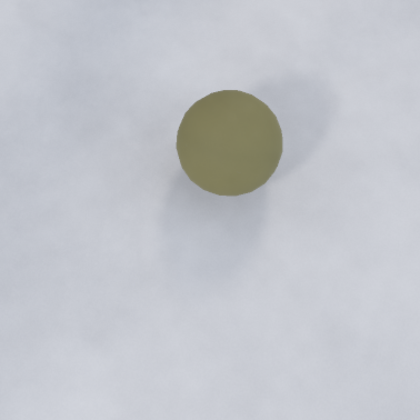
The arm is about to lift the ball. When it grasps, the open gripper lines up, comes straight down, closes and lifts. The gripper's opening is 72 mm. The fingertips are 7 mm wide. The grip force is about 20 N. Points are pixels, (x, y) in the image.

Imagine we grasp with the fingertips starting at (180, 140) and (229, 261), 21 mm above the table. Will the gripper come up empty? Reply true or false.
true
